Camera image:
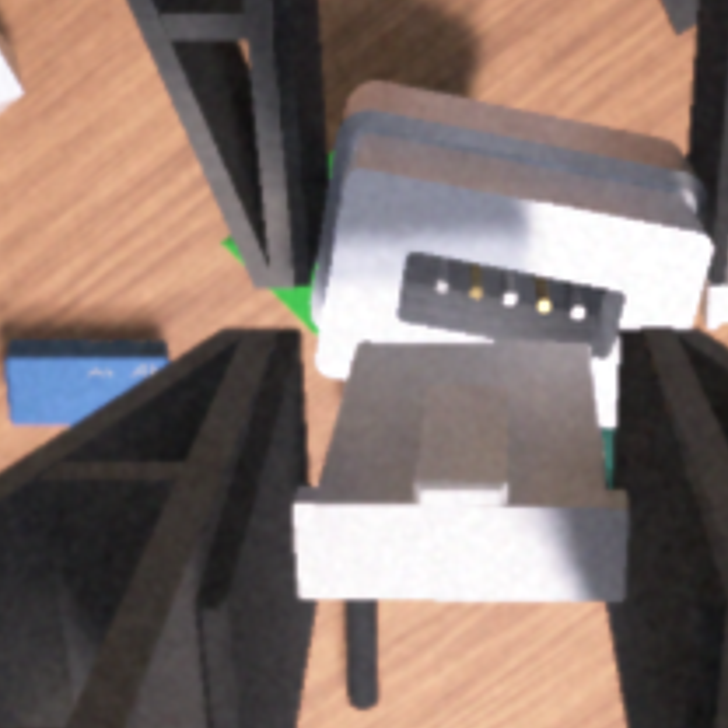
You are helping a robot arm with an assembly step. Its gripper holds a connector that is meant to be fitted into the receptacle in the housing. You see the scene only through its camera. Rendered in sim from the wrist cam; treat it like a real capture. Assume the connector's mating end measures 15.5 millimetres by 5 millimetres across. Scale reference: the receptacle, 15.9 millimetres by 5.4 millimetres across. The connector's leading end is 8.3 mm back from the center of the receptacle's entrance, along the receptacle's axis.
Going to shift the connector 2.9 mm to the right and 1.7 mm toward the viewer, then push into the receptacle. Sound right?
Not yet. Tilt the connector's rear end 2 degrees to the right, pivoting on its tip. Turn it 11 degrees clockwise, as seen from its rear end. Then make that move, and guide it straight in.
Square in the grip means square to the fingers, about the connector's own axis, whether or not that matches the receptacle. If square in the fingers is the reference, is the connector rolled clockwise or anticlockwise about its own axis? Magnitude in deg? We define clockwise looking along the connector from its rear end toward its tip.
0 degrees
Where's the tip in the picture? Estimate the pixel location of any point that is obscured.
(472, 375)
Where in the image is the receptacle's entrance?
(510, 306)
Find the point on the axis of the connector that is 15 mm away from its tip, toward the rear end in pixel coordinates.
(466, 474)
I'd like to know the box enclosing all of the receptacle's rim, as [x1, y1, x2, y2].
[393, 249, 628, 361]
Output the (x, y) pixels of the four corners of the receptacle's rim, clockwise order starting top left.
(407, 249), (628, 291), (610, 361), (393, 321)
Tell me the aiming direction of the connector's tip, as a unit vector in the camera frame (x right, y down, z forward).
[0.02, -0.47, 0.88]
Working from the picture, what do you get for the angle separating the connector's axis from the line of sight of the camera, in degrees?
22
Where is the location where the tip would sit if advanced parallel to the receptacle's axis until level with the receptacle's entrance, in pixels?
(471, 332)
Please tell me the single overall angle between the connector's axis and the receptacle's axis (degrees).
2
